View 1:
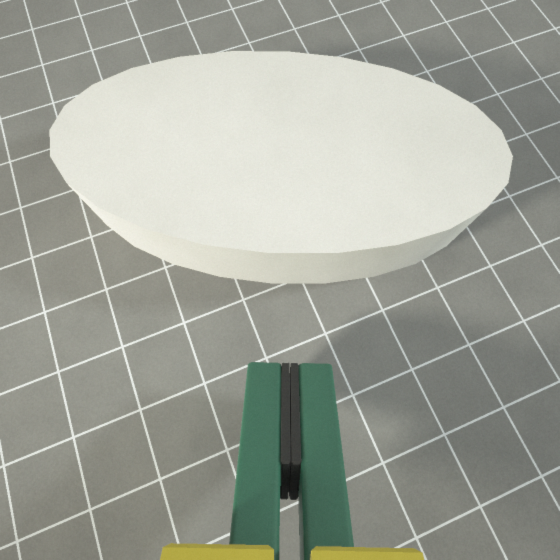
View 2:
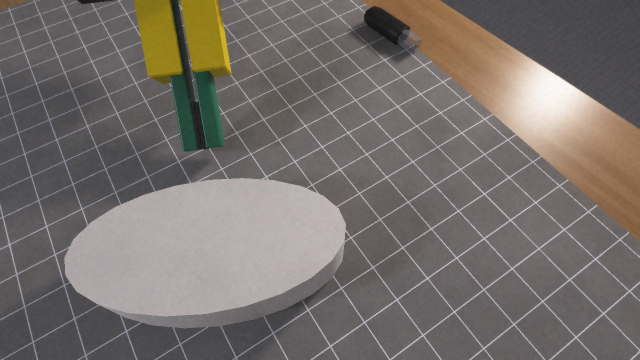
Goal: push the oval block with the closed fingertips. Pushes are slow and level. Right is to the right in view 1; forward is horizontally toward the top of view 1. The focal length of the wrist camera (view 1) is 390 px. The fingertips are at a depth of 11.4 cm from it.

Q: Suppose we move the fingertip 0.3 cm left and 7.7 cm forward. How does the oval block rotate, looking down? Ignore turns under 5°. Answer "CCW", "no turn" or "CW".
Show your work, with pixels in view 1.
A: The push goes from (289, 382) to (279, 155).
In view 1, it goes mostly up.
The center of mass is at (278, 169).
The push's line passes through the center of mass.
Pushing up, through the center of mass, slides it with almost no turn.
Answer: no turn
